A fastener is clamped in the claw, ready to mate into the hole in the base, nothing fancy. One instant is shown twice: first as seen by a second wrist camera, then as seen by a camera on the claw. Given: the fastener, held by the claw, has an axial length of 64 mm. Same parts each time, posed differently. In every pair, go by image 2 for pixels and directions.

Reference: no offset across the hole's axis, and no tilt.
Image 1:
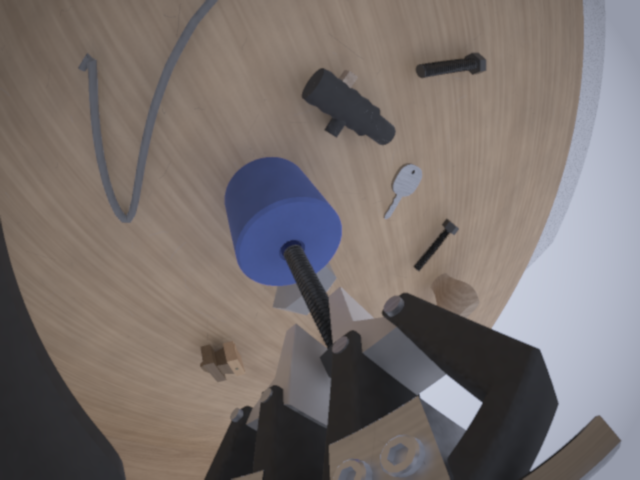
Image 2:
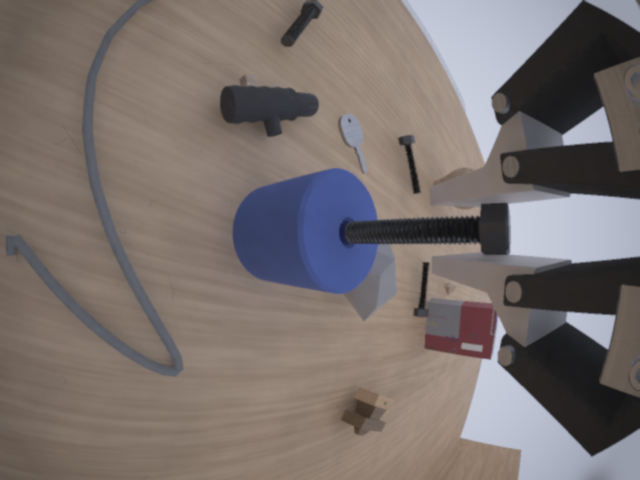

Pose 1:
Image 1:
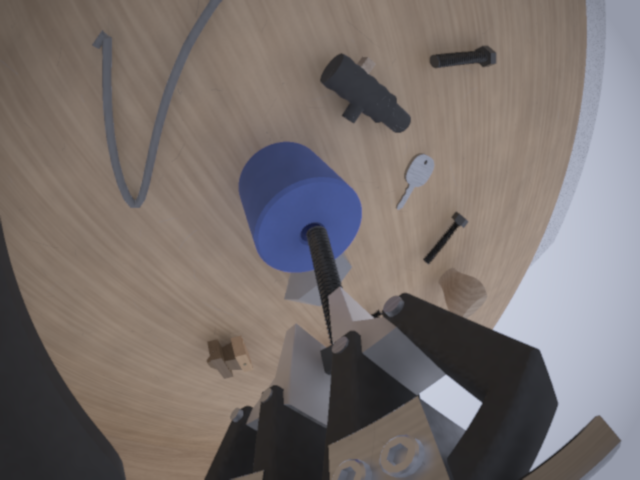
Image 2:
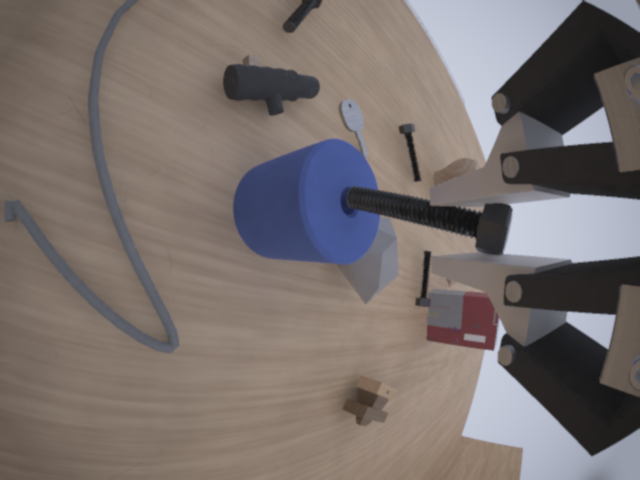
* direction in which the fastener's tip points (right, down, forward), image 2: [-0.71, -0.25, 0.66]

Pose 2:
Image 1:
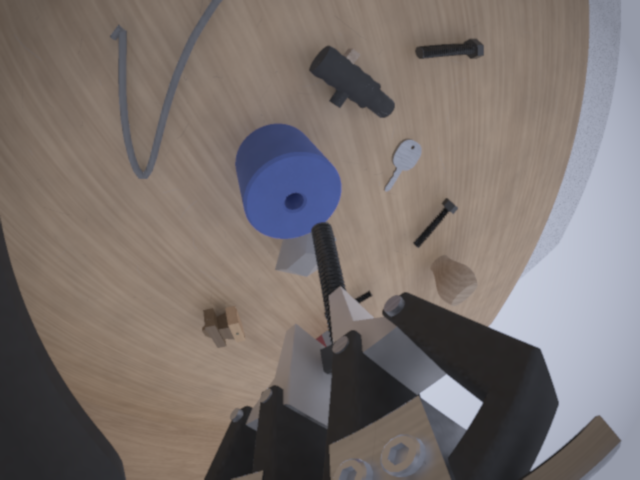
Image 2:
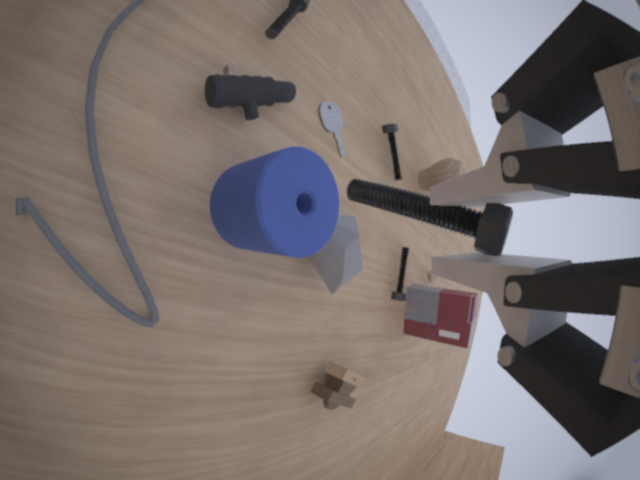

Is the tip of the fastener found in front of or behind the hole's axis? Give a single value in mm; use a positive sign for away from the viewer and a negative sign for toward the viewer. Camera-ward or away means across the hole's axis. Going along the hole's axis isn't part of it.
+2.7
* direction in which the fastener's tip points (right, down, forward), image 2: [-0.71, -0.31, 0.64]

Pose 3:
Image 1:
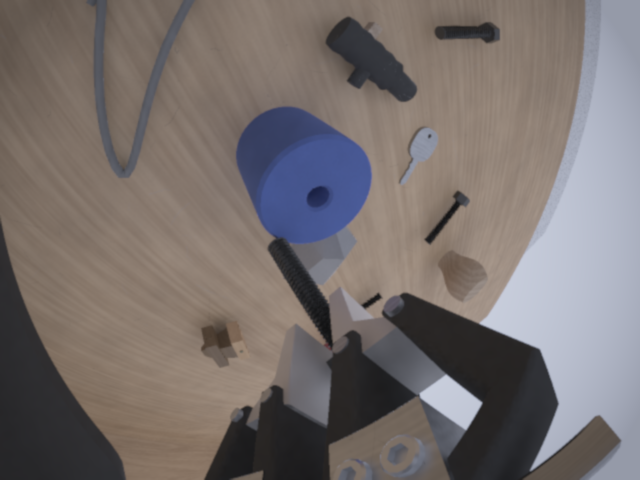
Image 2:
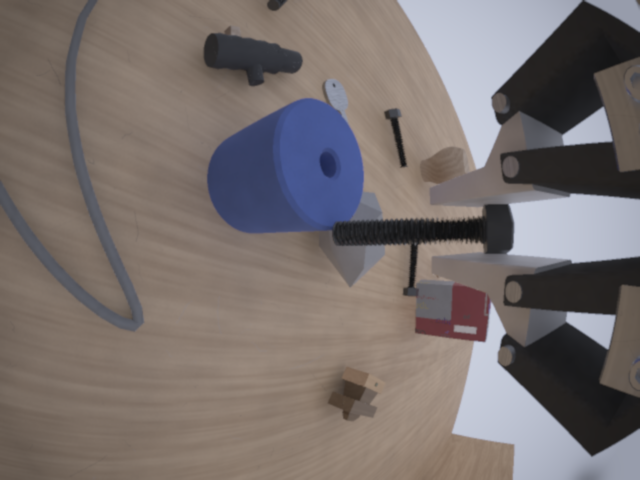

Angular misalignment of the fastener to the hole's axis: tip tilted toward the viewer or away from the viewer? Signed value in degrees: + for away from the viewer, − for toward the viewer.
-12
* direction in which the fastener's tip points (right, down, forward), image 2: [-0.88, 0.02, 0.48]

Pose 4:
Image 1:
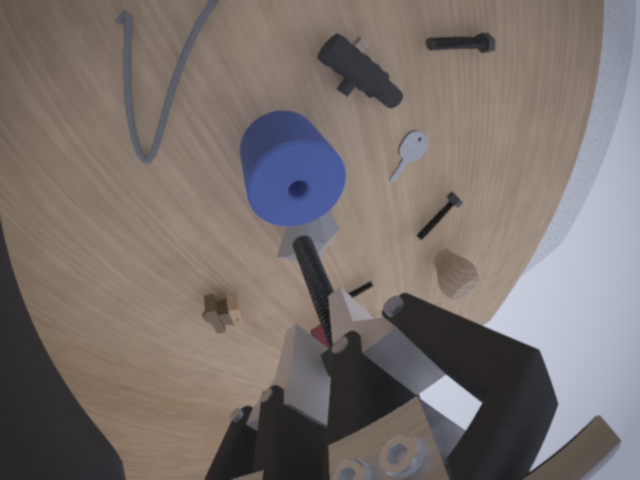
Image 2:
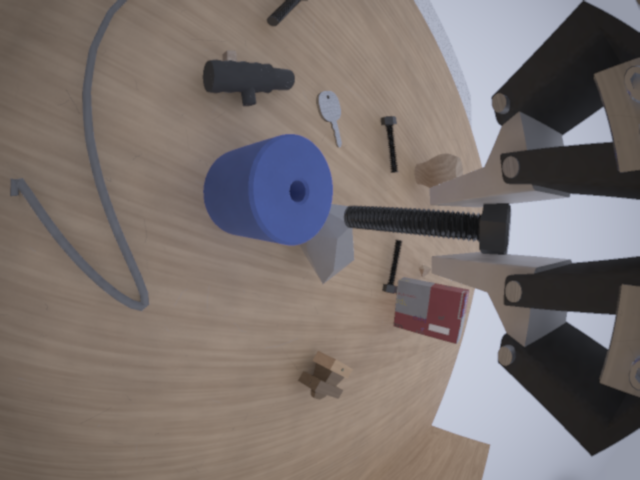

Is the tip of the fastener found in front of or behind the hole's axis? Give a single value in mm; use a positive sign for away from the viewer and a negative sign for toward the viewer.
+3.5

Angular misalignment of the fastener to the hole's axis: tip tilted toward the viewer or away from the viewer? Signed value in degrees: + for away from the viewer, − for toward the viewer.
0
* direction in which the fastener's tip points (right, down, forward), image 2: [-0.74, -0.11, 0.67]
